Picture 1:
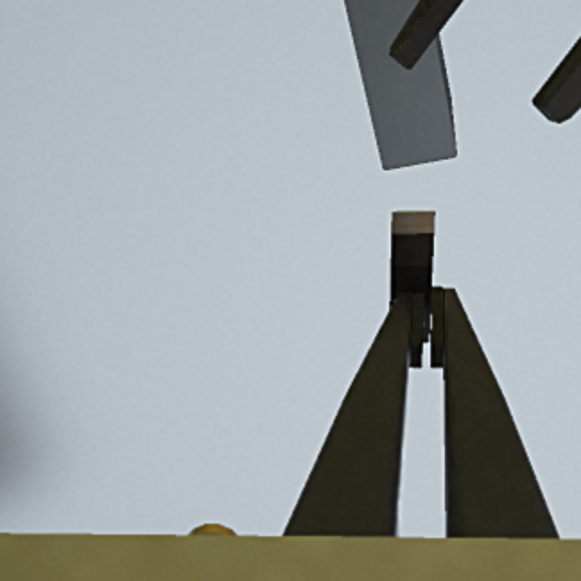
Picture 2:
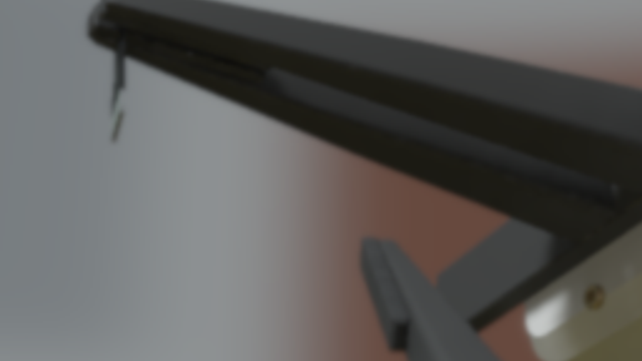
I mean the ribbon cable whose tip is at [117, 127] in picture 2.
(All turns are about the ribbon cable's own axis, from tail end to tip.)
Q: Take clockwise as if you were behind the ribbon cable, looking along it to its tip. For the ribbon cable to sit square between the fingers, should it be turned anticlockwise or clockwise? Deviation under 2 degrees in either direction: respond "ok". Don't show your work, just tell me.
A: Anticlockwise
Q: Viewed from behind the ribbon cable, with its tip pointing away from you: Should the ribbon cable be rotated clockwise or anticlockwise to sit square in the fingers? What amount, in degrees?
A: Anticlockwise, 12 degrees
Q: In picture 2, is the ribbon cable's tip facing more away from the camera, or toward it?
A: Toward
